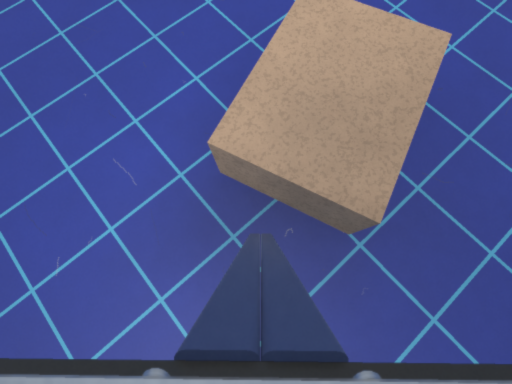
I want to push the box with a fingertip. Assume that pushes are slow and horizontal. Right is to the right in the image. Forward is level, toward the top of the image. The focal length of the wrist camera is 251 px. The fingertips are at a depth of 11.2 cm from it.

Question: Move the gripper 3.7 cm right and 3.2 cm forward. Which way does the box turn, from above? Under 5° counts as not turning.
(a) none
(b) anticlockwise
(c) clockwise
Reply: b
